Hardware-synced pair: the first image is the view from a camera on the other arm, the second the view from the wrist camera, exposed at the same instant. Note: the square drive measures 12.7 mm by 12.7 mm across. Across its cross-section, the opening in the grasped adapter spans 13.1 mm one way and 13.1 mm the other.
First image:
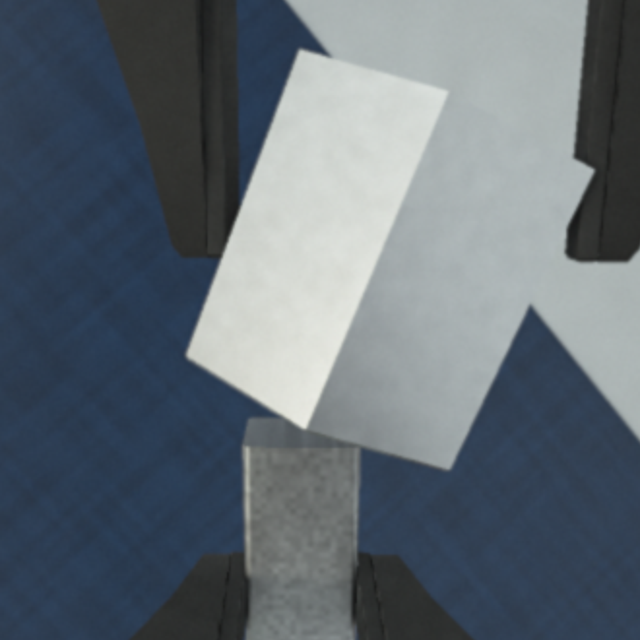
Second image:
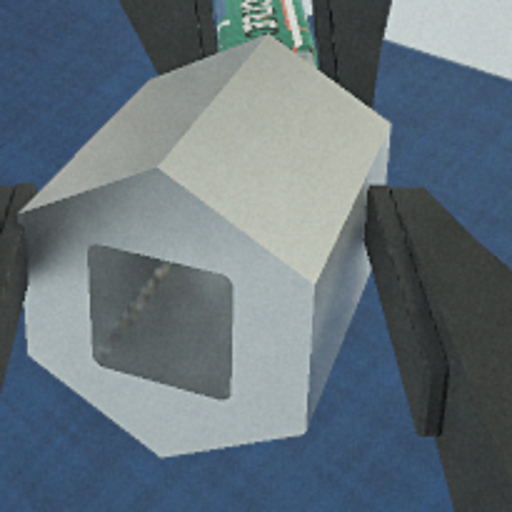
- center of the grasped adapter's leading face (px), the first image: [324, 400]
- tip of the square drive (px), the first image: [301, 431]
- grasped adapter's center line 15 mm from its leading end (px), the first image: [384, 259]
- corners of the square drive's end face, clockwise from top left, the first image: [248, 417], [352, 418], [361, 447], [242, 447]
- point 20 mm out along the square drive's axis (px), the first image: [302, 252]
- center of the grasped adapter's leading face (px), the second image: [264, 163]
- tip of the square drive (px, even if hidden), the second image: [291, 210]
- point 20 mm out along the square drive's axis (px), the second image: [308, 315]
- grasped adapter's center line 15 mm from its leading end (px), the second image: [214, 238]
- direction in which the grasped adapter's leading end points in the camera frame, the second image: [0.35, -0.39, 0.85]
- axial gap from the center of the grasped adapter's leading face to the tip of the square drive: 5.9 mm
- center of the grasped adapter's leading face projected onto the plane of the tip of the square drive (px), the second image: [261, 138]
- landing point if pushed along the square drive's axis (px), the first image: [324, 457]
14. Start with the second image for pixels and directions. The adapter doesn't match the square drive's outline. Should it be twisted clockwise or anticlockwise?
anticlockwise
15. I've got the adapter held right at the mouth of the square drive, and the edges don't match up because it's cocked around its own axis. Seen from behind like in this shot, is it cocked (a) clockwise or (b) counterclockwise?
a
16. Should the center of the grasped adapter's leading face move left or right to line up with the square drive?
right
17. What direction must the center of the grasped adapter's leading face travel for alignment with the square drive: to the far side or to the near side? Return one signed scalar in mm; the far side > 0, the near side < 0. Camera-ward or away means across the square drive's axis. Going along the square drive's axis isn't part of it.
9.8
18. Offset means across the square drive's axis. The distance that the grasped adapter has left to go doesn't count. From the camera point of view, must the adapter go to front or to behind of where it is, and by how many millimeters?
To behind, 9.8 mm
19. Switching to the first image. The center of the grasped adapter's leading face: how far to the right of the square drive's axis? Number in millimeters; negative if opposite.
2.5
